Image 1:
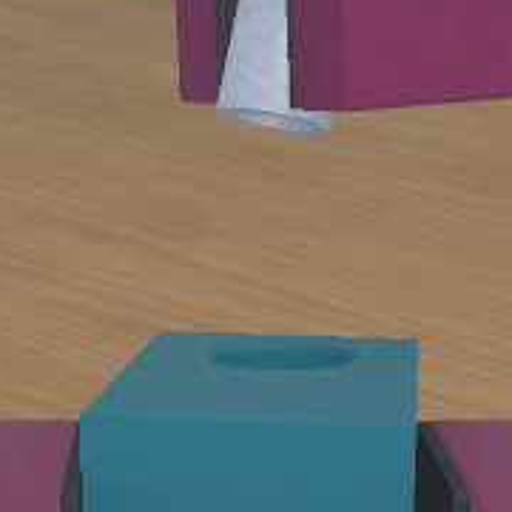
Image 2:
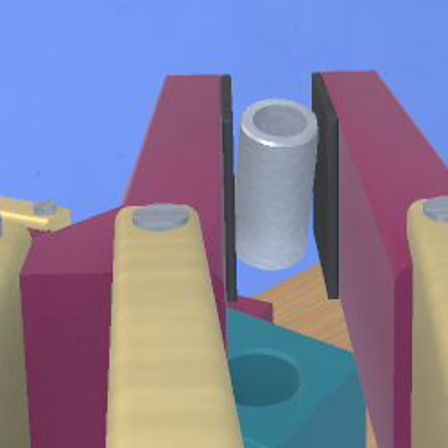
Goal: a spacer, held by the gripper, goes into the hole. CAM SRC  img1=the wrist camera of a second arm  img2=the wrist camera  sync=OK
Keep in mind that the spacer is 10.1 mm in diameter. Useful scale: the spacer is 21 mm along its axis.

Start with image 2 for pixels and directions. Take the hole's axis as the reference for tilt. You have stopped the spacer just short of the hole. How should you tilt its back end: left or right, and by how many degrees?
Left, 5°

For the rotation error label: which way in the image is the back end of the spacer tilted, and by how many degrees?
Right, 5°

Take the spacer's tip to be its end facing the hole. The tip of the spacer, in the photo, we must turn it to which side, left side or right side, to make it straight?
right

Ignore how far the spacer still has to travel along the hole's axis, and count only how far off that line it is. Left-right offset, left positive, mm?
-2.1 mm

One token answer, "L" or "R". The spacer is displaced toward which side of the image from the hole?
R

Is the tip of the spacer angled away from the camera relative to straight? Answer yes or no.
yes
